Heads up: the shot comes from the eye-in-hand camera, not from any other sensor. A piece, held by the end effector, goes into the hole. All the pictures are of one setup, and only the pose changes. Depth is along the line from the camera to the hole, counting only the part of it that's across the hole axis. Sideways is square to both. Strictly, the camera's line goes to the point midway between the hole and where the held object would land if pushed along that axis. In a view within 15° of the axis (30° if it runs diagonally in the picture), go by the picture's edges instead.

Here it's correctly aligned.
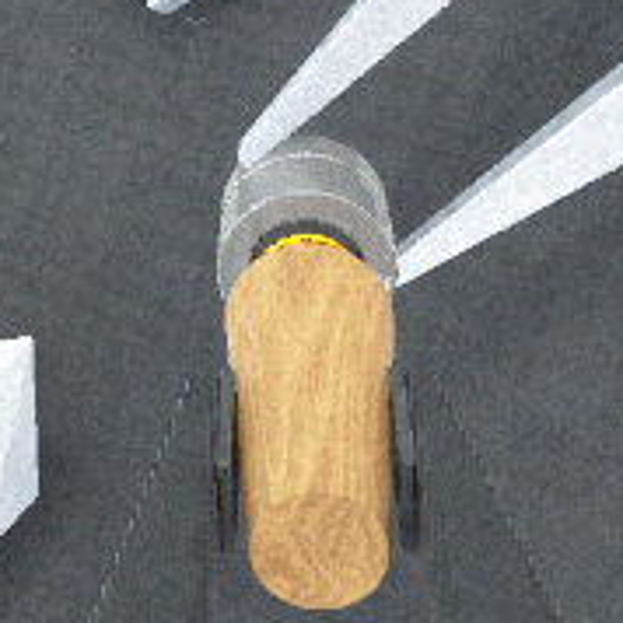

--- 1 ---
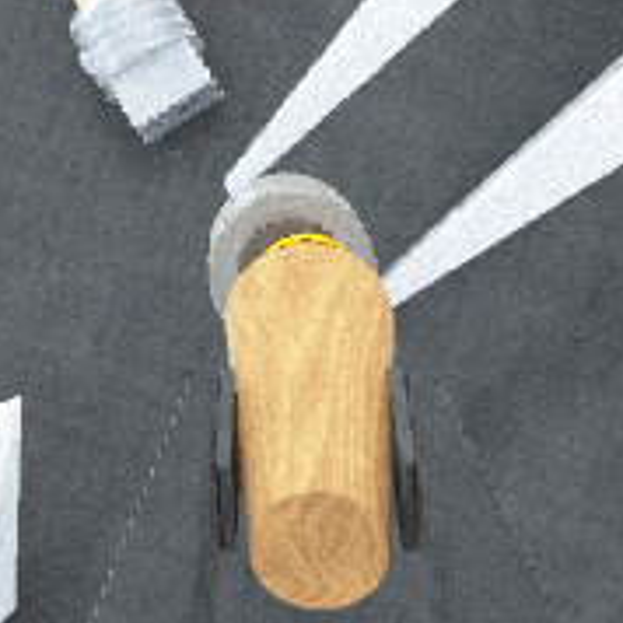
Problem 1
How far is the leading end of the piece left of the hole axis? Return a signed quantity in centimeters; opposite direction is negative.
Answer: -0.1

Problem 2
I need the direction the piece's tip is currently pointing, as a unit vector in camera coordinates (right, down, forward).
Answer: [0.09, -0.28, 0.96]

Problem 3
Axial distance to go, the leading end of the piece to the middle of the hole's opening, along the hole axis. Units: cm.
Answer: Hard to tell from nearly end-on: probably 1.1 to 3.5 cm. A look from the side would help.

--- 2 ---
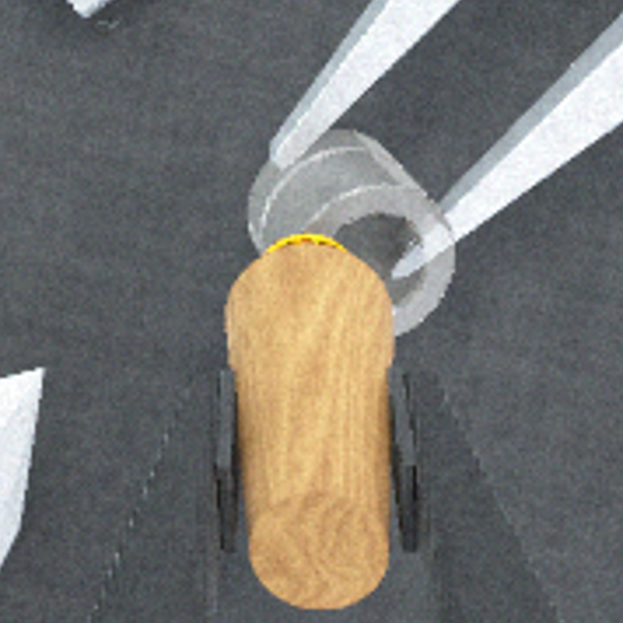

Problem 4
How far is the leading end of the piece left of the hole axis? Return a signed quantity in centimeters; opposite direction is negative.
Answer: 0.9

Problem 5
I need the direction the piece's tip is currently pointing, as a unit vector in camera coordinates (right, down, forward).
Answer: [0.09, -0.28, 0.96]

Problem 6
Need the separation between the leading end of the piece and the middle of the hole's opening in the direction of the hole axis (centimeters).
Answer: 0.2 cm

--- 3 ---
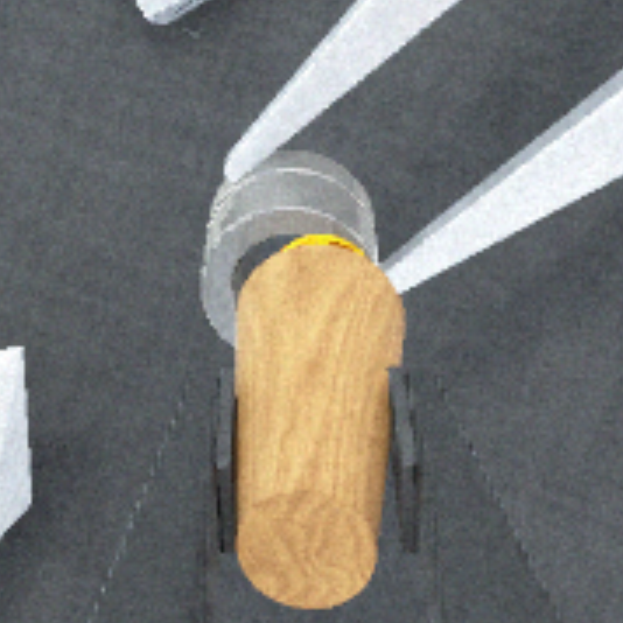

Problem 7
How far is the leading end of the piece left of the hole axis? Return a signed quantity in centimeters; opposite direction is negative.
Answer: -0.5

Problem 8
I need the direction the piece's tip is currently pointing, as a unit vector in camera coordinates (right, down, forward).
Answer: [0.15, -0.28, 0.95]

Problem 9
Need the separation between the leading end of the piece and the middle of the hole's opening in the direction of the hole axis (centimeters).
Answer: 0.1 cm

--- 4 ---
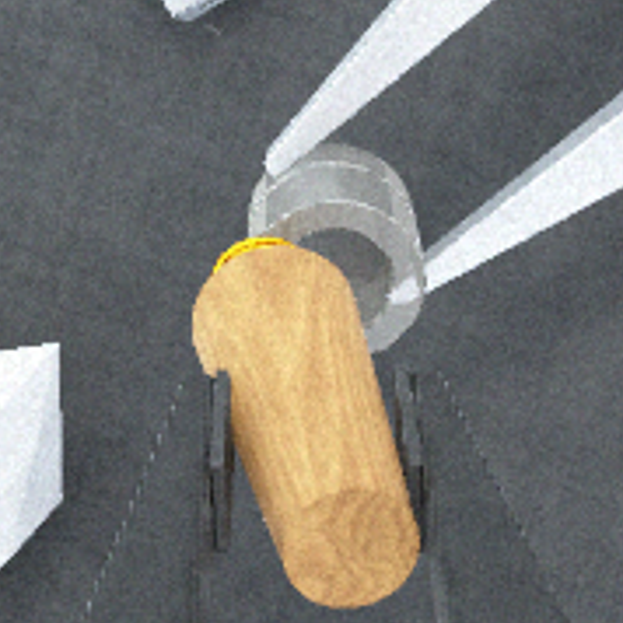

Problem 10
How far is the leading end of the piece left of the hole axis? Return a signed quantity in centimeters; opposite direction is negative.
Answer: 1.1

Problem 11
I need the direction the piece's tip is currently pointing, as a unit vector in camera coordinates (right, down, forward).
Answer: [-0.08, -0.27, 0.96]

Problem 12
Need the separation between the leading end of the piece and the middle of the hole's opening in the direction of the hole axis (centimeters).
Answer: 0.4 cm

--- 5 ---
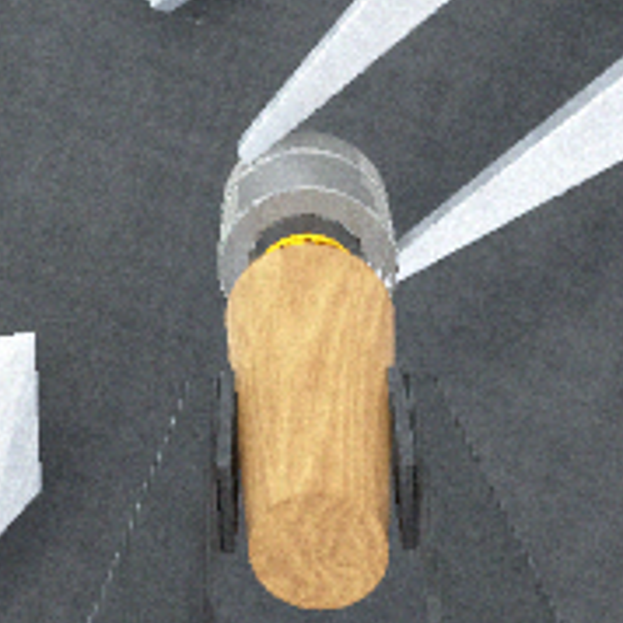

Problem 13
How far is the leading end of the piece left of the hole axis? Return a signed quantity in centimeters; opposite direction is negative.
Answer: 0.0

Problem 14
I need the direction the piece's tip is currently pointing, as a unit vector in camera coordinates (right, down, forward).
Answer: [0.09, -0.28, 0.96]

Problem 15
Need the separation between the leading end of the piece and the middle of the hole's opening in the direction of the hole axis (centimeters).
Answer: 0.3 cm

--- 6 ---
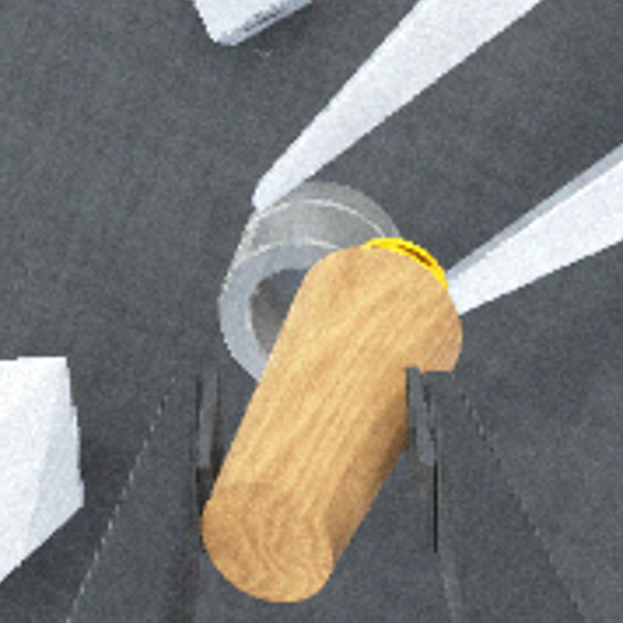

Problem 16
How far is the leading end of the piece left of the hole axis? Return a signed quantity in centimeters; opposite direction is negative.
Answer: -1.2

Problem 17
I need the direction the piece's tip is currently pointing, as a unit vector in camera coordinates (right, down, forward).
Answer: [0.38, -0.27, 0.88]

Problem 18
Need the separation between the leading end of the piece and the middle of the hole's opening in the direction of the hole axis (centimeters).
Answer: 0.2 cm

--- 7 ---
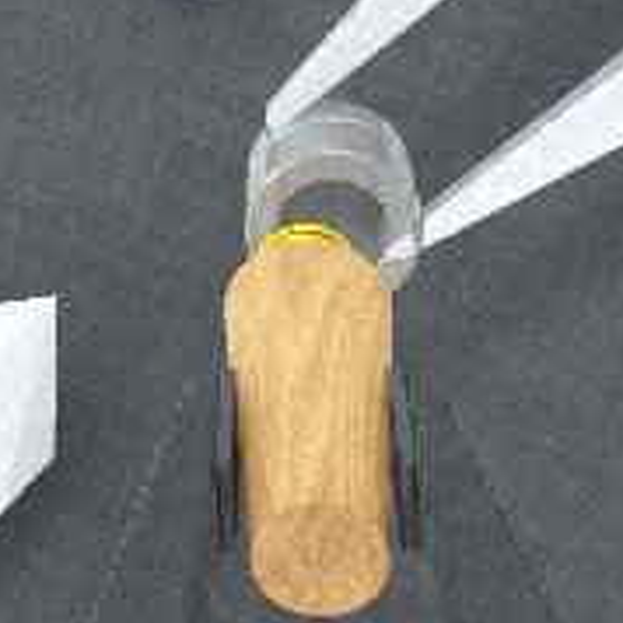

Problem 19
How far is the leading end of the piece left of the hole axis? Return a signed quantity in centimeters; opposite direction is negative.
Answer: 0.5

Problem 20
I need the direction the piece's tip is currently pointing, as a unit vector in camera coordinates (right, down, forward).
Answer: [0.08, -0.33, 0.94]

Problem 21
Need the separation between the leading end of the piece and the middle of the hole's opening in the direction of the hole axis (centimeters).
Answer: 0.7 cm
